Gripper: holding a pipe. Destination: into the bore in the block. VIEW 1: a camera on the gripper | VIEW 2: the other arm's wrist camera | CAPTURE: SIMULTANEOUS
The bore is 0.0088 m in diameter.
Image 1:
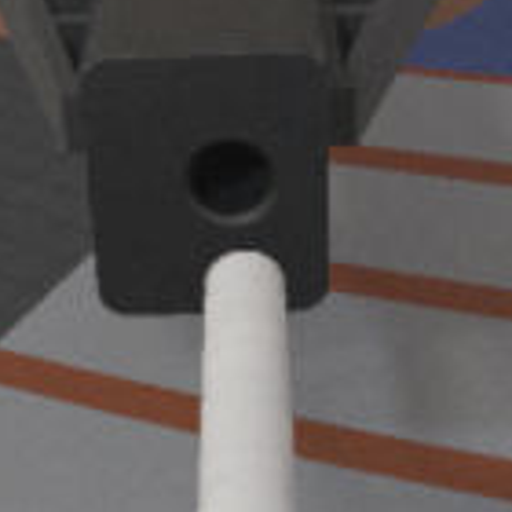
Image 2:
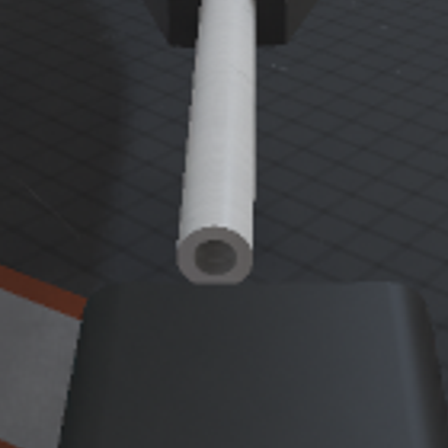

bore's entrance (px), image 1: (230, 182)
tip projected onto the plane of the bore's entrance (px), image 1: (243, 175)
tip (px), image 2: (215, 257)
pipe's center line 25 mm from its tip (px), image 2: (221, 128)
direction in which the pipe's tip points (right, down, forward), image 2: [0.00, 0.35, -0.94]
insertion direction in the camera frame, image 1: [0.01, -0.33, 0.95]
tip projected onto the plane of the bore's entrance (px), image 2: (207, 424)
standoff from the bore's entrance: 23 mm
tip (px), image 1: (244, 285)

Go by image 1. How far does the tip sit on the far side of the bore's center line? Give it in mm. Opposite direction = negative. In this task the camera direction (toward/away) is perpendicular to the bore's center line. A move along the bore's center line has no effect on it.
-1
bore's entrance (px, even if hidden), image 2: (225, 431)
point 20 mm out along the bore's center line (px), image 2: (229, 284)
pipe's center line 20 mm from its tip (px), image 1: (246, 410)
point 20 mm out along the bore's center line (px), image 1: (229, 276)
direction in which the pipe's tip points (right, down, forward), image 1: [0.01, -0.33, 0.95]
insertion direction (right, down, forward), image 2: [0.00, 0.35, -0.94]
